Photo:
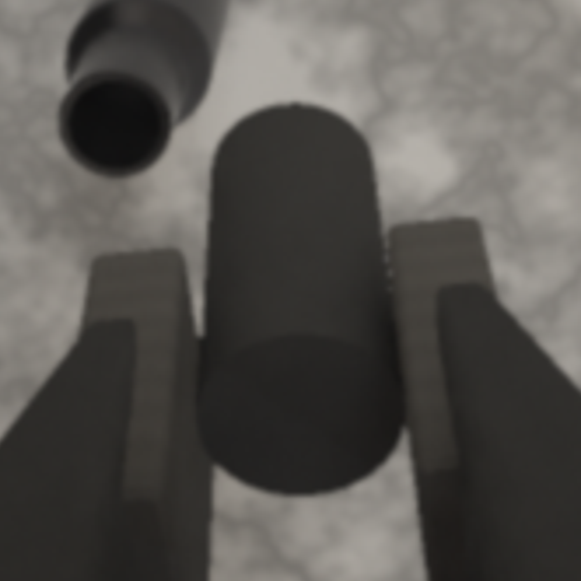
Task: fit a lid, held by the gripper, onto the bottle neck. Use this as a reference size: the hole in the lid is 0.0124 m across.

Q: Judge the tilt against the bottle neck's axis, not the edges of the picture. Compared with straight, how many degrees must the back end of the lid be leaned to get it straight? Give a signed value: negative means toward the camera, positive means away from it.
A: -10°

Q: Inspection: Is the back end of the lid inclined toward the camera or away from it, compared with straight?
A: The back end is inclined 10° away from the camera.

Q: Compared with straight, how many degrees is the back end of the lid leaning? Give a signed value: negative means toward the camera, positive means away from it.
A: +10°

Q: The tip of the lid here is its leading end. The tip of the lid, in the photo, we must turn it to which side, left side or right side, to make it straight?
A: right

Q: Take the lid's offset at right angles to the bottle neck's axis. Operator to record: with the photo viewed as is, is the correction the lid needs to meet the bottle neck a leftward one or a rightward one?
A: Leftward

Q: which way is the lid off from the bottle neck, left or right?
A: right

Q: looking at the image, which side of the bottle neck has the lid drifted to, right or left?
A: right
